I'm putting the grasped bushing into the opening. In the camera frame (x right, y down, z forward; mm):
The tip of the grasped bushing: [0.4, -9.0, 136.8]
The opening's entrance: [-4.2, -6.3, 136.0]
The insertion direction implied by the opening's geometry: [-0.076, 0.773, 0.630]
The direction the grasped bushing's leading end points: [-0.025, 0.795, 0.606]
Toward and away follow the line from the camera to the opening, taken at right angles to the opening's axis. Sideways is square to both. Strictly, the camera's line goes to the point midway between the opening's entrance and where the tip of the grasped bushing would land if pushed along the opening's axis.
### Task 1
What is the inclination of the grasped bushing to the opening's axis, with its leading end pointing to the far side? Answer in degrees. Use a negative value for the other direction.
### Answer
-2
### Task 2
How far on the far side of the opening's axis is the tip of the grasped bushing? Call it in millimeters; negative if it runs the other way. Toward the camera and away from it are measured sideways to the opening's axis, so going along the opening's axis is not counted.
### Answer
2
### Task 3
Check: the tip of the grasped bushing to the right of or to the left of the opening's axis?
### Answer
Right
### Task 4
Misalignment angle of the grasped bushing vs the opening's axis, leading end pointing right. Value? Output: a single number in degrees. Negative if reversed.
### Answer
3
